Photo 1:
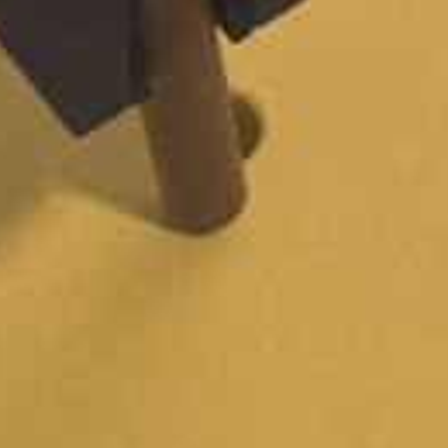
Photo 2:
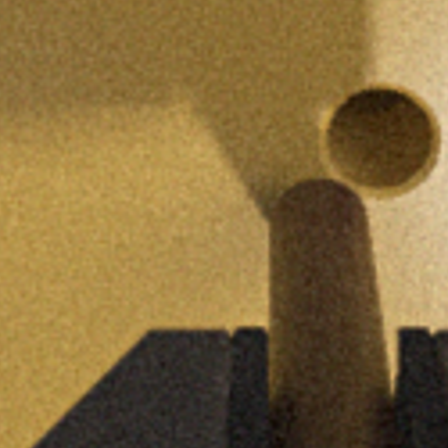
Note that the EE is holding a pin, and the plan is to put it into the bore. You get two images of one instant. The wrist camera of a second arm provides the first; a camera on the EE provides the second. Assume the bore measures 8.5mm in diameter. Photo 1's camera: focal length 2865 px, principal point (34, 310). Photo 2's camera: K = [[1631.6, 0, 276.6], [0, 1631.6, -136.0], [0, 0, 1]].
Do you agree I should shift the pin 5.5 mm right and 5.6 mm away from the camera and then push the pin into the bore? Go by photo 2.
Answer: Not yet. That move goes the wrong way. Move the pin 5.5 mm right and 5.6 mm toward the camera. Then slide it straight in.
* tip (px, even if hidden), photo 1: (205, 195)
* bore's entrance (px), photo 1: (214, 128)
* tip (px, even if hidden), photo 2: (319, 222)
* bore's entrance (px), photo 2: (379, 141)
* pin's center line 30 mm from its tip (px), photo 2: (332, 422)
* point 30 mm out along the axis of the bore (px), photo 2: (410, 316)
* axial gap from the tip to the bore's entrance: 1.5 mm
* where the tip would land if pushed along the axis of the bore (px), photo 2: (319, 214)
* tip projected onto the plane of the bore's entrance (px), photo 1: (207, 203)
